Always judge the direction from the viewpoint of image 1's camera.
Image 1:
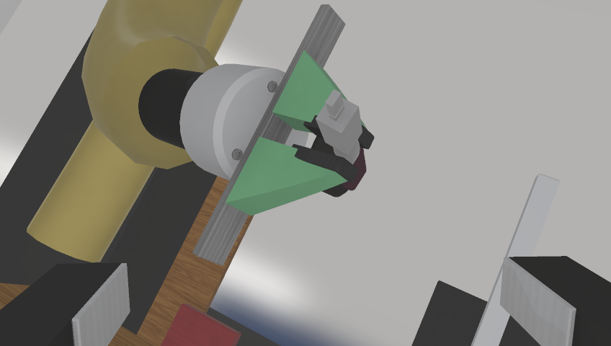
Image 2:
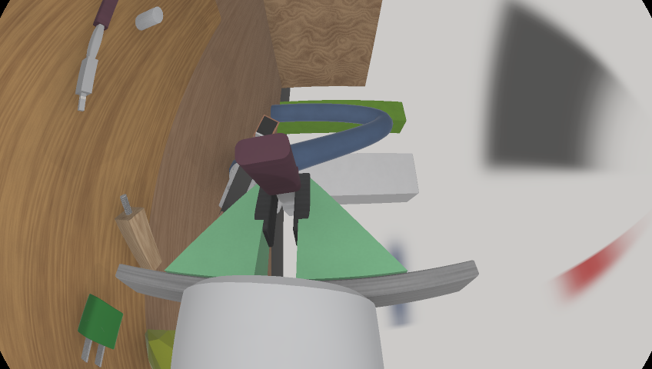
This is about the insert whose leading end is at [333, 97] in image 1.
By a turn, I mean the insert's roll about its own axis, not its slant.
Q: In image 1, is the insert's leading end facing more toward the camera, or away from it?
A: toward

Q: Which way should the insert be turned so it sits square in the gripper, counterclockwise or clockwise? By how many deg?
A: 7° counterclockwise
